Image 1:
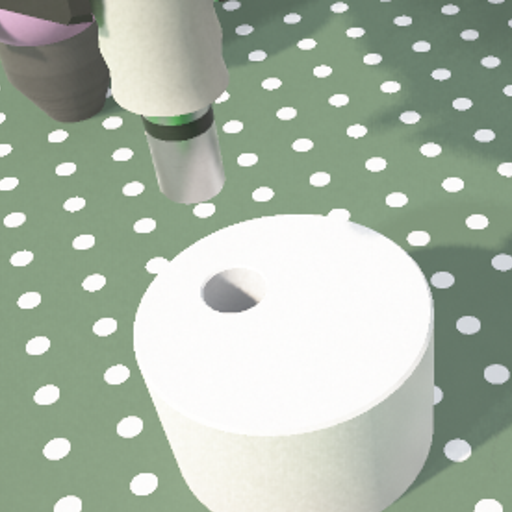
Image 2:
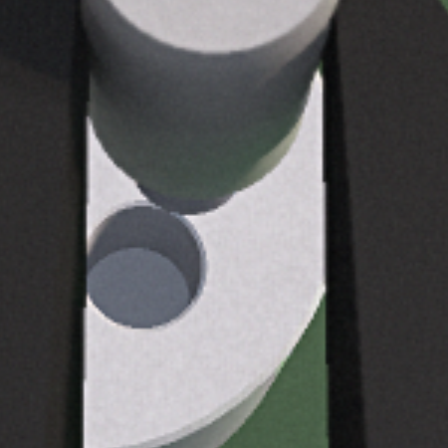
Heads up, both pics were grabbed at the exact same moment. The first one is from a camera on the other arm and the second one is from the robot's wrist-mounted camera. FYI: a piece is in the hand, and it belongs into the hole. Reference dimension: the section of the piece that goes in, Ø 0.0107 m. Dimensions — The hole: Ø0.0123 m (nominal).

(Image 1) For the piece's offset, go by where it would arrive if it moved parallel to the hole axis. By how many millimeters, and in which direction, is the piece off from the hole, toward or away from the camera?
3.3 mm toward the camera
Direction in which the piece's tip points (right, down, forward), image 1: [0.02, 0.60, 0.80]
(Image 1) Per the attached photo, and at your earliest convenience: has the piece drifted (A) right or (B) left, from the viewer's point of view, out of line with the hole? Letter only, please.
B
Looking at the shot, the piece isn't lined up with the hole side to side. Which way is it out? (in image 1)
Left
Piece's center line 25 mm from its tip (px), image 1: (161, 38)
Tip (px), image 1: (192, 183)
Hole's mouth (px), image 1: (234, 288)
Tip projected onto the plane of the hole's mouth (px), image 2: (170, 235)
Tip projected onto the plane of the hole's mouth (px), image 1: (223, 303)
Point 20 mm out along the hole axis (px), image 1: (214, 205)
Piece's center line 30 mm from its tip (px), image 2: (202, 38)
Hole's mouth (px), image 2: (142, 265)
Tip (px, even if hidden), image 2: (188, 155)
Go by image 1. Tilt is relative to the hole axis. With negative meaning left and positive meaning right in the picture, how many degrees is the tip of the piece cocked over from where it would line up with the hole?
-2°
